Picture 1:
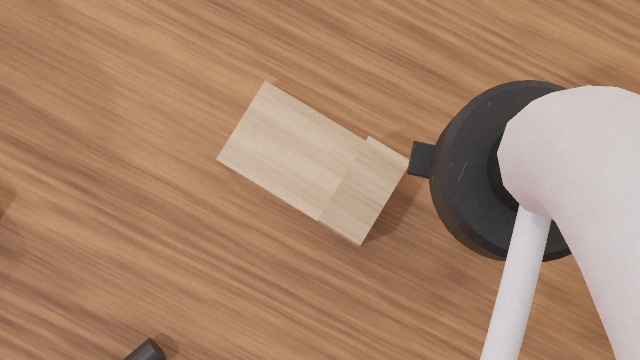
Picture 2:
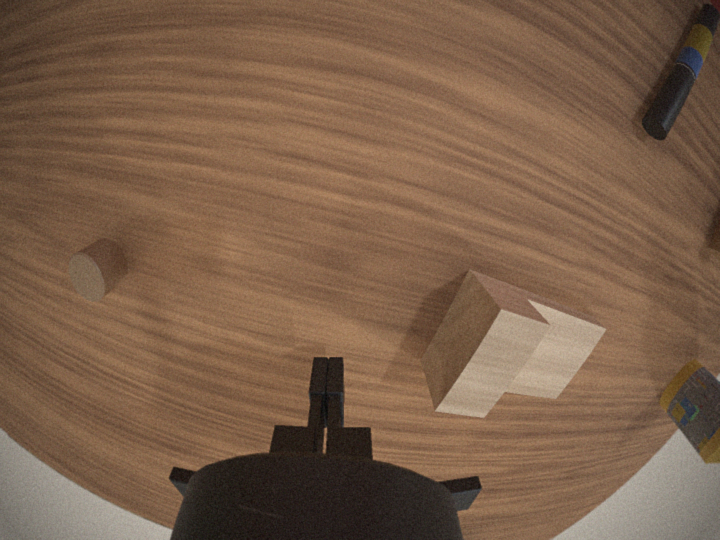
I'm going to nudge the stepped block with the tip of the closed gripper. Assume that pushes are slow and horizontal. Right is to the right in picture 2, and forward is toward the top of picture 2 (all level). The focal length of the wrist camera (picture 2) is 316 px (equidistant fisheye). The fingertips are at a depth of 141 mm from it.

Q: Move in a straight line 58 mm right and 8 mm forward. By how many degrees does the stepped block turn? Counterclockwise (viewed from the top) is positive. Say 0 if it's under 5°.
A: 0
